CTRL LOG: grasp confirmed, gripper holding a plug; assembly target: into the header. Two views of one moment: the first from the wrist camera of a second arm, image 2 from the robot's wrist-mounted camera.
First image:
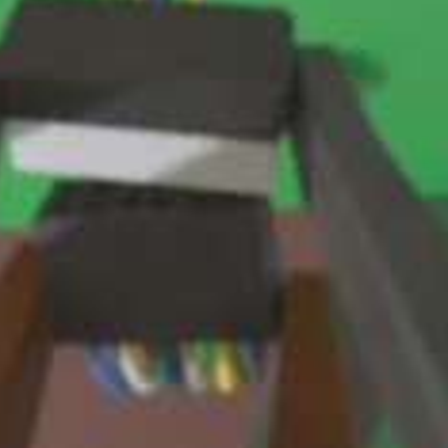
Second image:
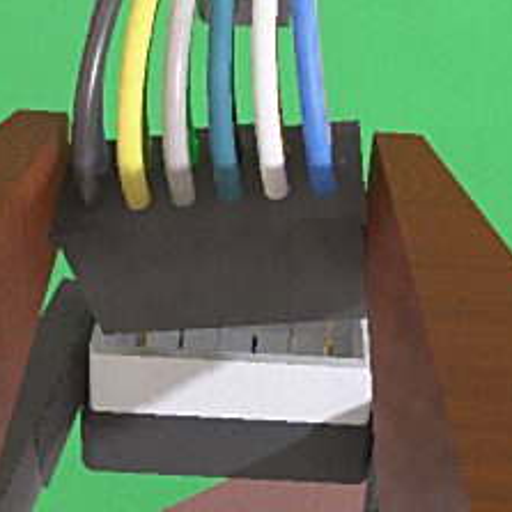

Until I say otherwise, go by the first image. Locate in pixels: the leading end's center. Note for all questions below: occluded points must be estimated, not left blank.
(149, 193)
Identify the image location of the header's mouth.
(150, 141)
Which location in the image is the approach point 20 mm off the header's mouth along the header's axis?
(154, 219)
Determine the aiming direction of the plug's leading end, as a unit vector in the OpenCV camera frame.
[-0.17, -0.93, -0.33]
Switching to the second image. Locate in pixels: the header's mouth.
(237, 314)
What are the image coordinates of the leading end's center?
(239, 281)
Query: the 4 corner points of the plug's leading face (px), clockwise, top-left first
(119, 247), (365, 230), (372, 319), (104, 336)
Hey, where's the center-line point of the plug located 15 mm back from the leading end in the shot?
(222, 223)
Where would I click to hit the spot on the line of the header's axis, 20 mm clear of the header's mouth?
(243, 210)
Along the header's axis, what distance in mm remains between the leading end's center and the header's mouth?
9.5 mm
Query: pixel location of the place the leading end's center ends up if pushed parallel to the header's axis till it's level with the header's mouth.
(236, 330)
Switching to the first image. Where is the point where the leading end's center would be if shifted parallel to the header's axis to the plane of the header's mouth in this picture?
(146, 154)
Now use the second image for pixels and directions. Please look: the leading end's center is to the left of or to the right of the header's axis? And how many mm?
0.0 mm
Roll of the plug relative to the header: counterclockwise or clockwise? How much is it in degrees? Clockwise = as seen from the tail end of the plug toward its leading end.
0°
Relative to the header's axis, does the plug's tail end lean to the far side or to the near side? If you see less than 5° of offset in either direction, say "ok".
Near side
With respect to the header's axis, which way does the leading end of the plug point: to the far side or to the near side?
Far side
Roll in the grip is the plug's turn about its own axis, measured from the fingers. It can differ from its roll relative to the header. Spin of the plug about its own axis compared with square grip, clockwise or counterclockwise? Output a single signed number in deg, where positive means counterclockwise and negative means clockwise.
2
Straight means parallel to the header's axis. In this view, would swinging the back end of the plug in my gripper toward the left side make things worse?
Yes
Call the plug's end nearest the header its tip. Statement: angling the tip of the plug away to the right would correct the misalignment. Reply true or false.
false
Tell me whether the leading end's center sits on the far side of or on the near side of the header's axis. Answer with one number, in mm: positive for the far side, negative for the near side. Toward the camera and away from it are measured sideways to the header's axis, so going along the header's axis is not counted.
-3.1
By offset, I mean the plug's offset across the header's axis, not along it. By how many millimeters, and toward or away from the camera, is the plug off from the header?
3.1 mm toward the camera.
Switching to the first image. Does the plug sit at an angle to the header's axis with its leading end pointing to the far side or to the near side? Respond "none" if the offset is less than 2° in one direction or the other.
Far side
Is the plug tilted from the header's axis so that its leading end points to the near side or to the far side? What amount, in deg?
19° to the far side
